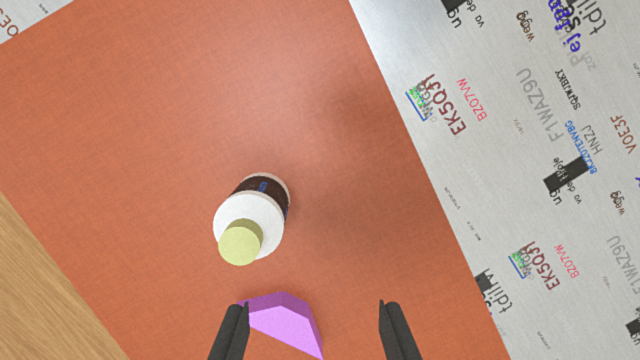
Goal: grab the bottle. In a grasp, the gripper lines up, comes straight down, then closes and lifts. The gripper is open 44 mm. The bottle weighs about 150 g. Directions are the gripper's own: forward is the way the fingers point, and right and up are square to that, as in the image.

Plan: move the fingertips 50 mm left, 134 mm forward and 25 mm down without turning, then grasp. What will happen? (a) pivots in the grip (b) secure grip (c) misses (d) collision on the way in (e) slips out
b

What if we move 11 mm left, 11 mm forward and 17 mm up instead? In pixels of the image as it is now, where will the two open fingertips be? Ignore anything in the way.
[221, 257] and [343, 255]
